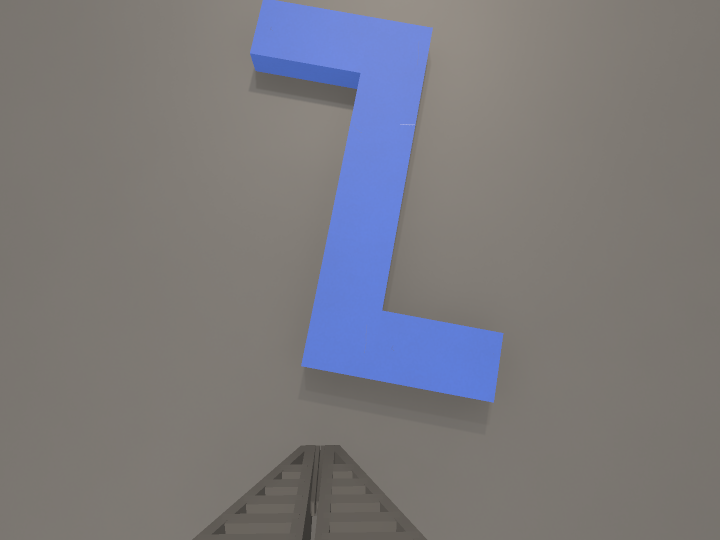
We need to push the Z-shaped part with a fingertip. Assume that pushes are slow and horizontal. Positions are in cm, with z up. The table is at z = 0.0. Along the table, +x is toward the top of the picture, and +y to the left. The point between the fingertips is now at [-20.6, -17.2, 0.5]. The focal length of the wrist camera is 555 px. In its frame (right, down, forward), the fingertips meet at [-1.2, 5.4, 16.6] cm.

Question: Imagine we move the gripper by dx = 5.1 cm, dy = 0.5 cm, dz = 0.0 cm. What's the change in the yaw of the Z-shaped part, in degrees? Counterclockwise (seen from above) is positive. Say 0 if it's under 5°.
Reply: -7

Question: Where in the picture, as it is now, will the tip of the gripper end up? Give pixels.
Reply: [305, 283]

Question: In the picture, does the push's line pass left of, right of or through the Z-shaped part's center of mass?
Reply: Left of it
